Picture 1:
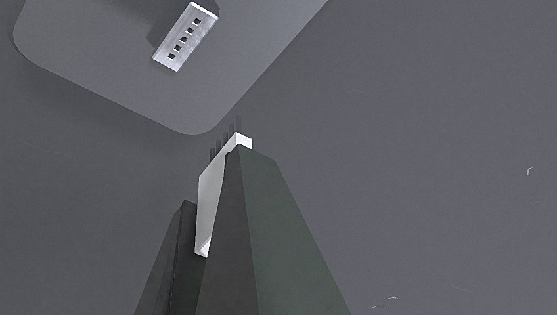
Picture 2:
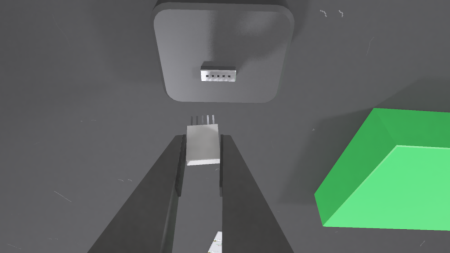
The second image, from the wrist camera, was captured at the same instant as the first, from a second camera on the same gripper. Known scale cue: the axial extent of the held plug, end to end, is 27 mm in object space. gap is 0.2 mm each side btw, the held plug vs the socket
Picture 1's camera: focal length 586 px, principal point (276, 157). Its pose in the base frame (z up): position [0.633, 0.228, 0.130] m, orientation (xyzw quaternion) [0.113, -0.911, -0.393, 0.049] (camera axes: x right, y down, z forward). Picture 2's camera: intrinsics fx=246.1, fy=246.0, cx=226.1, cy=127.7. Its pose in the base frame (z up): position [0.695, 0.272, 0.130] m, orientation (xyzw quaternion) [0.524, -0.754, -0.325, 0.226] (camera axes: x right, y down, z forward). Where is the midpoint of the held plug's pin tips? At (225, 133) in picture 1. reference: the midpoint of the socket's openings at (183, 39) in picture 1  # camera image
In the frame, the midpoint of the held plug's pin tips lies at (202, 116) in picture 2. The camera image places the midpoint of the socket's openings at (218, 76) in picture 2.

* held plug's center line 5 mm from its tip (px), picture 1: (224, 149)
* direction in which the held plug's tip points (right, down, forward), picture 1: [-0.05, -0.68, 0.73]
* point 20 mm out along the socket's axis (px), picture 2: (217, 104)
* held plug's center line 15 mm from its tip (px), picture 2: (203, 140)
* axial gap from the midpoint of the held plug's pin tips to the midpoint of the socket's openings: 1.1 cm
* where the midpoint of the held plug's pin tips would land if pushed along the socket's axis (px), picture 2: (203, 100)
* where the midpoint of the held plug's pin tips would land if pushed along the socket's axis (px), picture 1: (228, 96)
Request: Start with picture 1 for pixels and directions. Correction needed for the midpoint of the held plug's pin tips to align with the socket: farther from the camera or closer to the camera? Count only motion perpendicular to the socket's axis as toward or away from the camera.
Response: closer
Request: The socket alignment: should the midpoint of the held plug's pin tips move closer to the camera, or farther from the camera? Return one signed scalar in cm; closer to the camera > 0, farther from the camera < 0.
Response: 1.3
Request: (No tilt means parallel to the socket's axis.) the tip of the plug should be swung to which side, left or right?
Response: right
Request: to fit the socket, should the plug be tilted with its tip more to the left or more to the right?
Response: right
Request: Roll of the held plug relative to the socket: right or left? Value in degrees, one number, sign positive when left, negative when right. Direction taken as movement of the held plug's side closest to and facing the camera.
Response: 1
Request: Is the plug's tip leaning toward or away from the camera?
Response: It's leaning away from the camera.
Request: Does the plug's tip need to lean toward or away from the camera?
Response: It needs to lean toward the camera.
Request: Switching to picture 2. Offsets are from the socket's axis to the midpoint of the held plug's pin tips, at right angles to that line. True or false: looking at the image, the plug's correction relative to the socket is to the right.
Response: True
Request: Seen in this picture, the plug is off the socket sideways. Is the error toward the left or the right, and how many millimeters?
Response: Toward the left, 6 mm
